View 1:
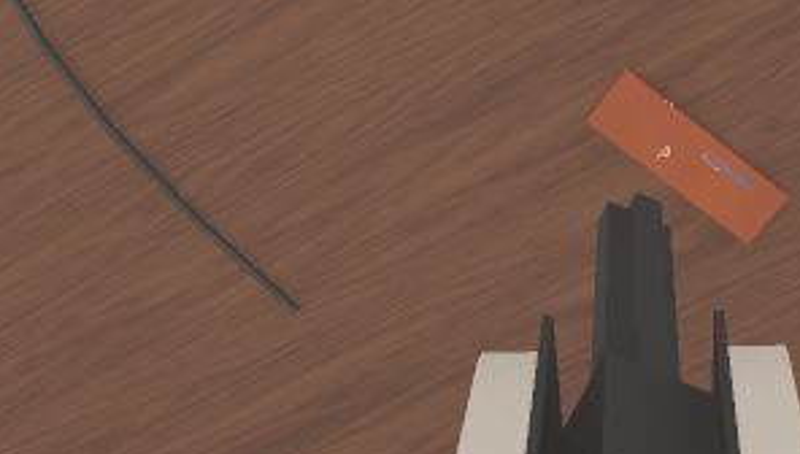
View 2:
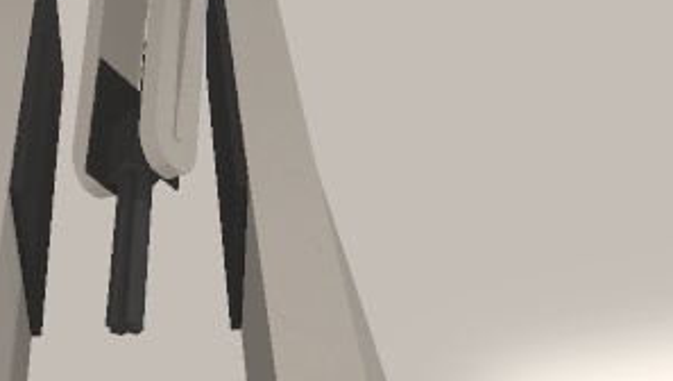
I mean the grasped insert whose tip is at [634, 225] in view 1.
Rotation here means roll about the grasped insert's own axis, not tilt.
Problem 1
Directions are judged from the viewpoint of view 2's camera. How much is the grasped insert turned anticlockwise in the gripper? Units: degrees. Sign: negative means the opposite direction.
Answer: 27
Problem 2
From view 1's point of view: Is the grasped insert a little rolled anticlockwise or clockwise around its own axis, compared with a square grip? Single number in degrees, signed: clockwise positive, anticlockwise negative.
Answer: 27
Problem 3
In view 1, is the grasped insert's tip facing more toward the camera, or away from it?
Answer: Away
